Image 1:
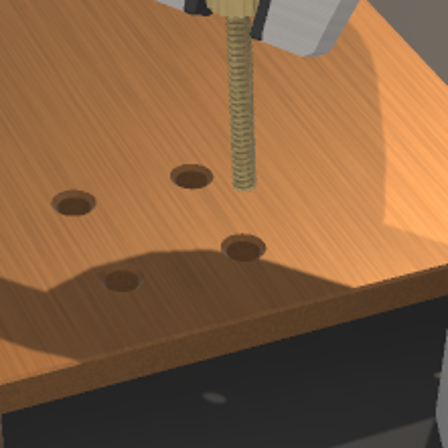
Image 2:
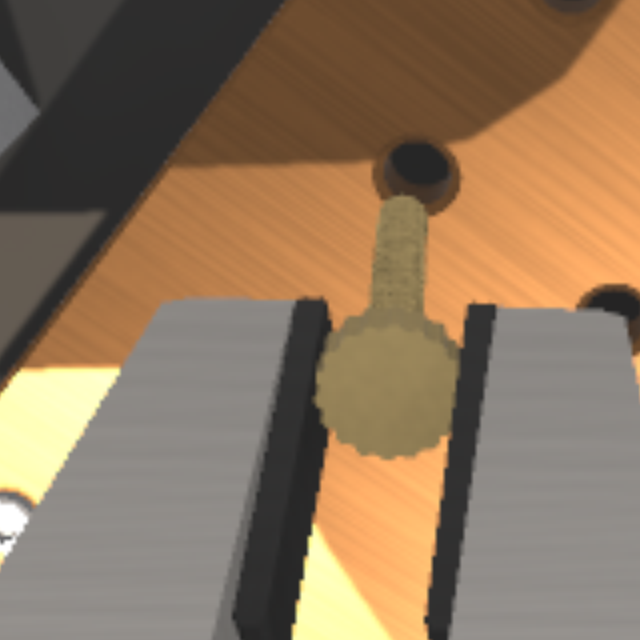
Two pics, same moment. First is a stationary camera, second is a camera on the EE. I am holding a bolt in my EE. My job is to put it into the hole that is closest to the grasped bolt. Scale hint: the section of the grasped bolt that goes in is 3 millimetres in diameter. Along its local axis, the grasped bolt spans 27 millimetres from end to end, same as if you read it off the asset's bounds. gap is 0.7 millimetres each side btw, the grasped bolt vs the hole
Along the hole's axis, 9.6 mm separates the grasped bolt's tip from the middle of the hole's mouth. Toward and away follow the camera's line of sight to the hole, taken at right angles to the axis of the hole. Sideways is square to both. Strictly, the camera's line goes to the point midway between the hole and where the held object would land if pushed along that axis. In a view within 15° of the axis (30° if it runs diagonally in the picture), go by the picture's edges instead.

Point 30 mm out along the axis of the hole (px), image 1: (251, 35)
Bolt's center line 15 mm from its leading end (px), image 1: (240, 76)
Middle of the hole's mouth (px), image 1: (243, 247)
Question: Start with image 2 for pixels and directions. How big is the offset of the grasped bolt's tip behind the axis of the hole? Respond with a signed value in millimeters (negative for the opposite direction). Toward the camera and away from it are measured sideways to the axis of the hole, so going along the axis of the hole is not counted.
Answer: -0.4
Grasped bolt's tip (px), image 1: (244, 186)
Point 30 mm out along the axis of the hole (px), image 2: (366, 349)
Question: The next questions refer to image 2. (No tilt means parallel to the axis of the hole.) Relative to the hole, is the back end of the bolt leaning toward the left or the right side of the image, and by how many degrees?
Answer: Toward the right side, 4 degrees
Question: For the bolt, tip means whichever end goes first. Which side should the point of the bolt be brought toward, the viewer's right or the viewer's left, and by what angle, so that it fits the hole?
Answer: The viewer's right, 4°
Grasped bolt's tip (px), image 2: (403, 216)
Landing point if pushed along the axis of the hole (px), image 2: (416, 170)
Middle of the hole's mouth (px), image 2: (416, 176)
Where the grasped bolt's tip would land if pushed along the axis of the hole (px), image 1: (242, 249)
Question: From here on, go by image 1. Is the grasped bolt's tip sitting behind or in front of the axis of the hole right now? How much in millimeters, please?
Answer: In front, 0.4 mm
